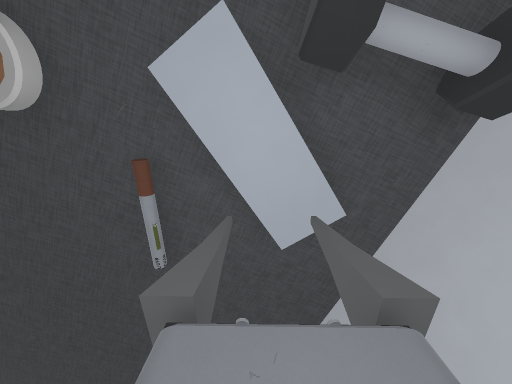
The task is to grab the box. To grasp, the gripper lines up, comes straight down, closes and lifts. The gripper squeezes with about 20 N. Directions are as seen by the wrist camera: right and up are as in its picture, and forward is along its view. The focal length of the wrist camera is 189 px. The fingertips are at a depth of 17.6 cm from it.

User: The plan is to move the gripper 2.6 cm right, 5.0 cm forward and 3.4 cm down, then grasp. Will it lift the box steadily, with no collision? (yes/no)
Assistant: no
